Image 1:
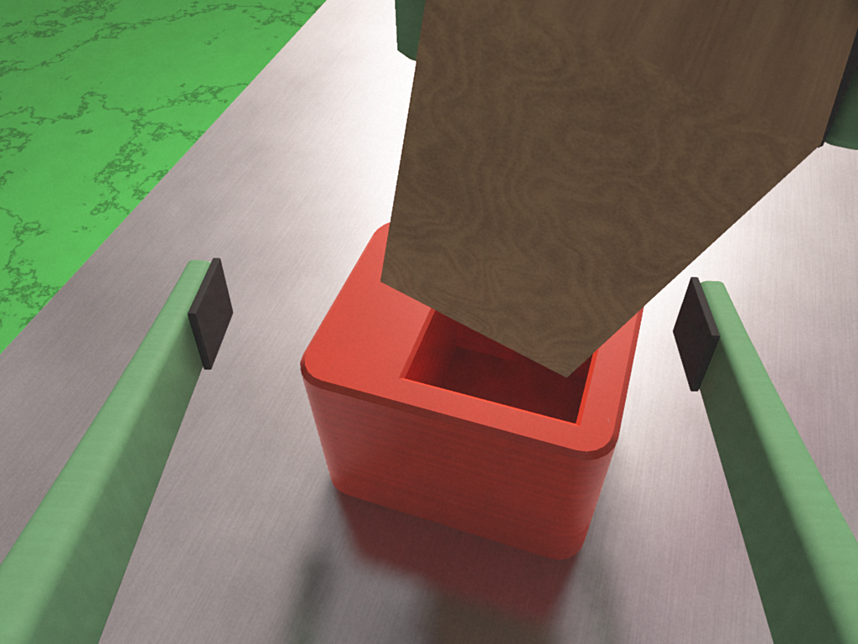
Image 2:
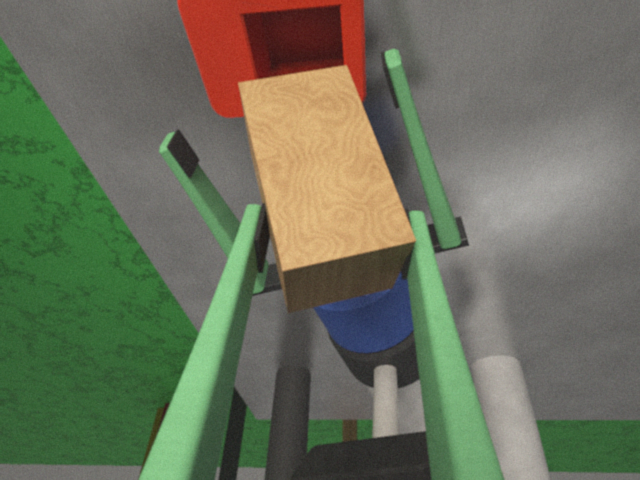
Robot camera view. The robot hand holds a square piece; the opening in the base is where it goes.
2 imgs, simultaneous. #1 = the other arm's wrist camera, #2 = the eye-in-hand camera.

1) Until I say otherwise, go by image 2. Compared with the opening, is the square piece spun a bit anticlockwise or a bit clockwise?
clockwise
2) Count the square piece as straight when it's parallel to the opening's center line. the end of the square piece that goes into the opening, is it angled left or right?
left
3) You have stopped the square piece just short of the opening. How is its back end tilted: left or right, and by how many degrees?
Right, 18.6°
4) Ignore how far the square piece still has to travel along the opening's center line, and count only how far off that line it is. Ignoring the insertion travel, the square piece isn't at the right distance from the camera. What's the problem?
It's too far from the camera.
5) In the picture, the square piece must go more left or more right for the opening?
More left
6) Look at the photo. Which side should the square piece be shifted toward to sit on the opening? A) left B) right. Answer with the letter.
A
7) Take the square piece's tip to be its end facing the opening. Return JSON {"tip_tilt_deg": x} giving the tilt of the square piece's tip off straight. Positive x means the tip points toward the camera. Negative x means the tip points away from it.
{"tip_tilt_deg": 11.0}
